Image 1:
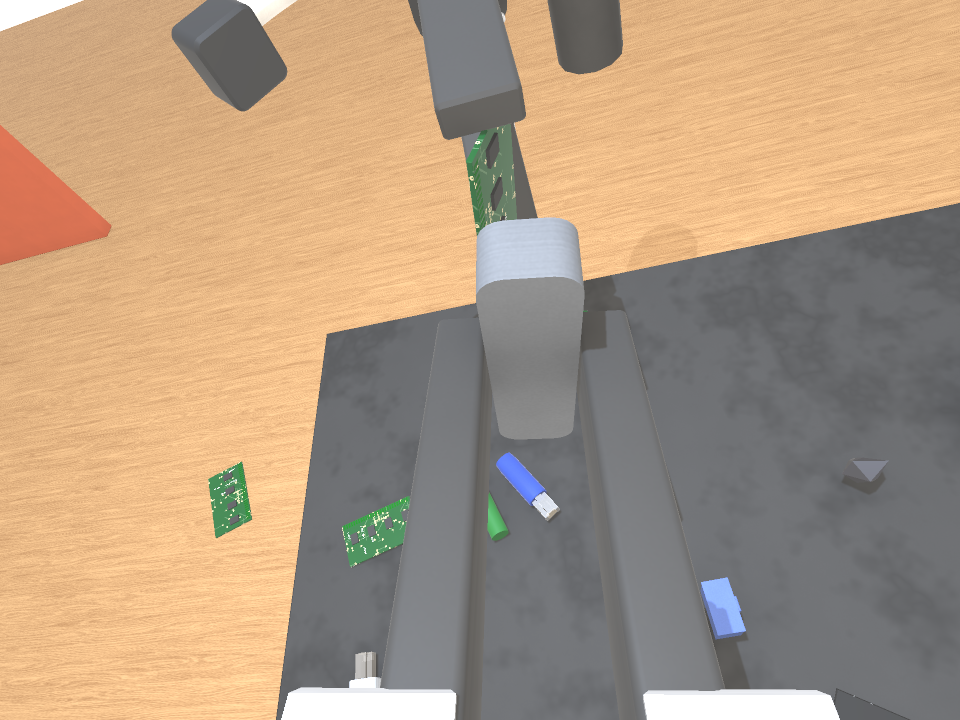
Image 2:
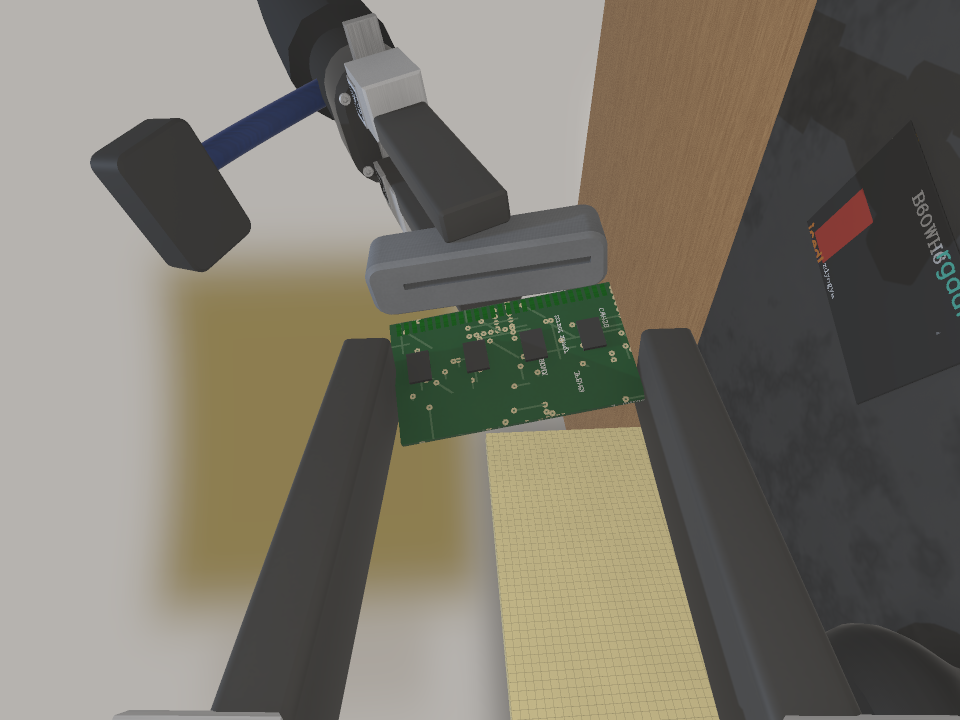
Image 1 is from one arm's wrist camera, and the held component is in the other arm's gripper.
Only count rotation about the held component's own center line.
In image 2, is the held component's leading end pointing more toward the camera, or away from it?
away
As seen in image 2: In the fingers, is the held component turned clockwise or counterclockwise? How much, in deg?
counterclockwise, 3 degrees
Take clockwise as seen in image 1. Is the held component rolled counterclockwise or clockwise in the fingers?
clockwise
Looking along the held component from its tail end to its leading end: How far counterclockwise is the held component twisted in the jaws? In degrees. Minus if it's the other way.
3
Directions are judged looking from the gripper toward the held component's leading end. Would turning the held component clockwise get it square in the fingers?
yes
